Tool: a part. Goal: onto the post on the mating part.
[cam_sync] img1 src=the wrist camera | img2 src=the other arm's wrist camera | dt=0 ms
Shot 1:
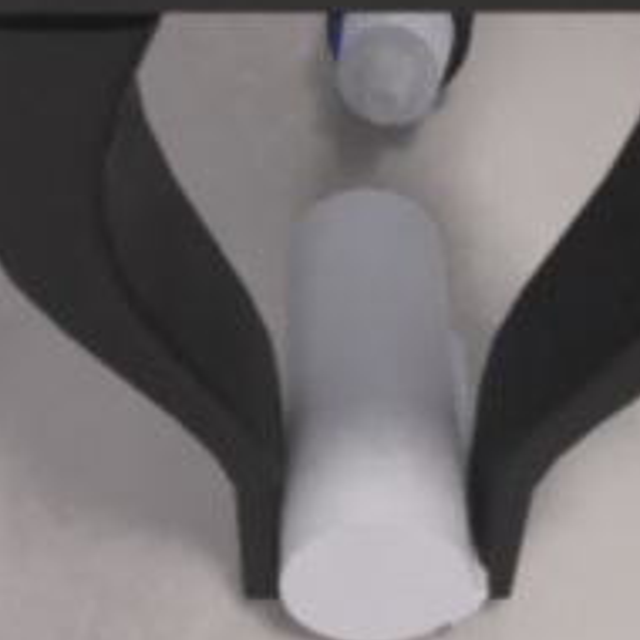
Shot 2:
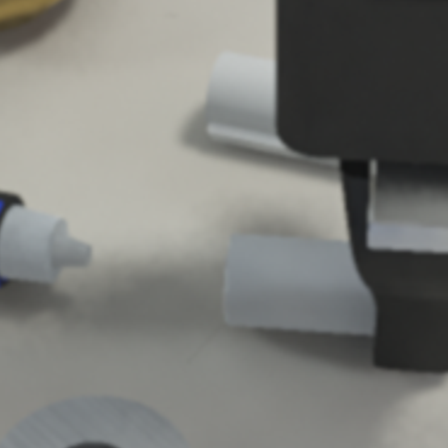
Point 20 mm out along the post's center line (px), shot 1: x=360, y=200
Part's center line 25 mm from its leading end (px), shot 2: x=353, y=287
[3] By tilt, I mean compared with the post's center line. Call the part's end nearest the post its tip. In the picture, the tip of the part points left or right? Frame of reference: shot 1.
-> left
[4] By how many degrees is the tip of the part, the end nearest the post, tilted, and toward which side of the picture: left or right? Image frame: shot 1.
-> 8.8° to the left
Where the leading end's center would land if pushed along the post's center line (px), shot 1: x=394, y=113
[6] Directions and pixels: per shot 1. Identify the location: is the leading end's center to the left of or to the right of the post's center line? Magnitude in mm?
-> Right, 2 mm
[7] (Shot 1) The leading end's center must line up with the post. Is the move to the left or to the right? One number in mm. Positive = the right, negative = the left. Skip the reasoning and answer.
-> -2
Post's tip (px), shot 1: x=381, y=106
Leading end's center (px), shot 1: x=364, y=257
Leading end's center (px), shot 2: x=229, y=279
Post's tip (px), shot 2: x=88, y=256
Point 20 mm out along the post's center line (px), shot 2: x=180, y=273
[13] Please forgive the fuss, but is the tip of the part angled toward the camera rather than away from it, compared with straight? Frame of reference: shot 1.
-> No
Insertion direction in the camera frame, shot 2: [-0.95, -0.16, 0.28]
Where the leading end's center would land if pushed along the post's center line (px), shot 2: x=91, y=253
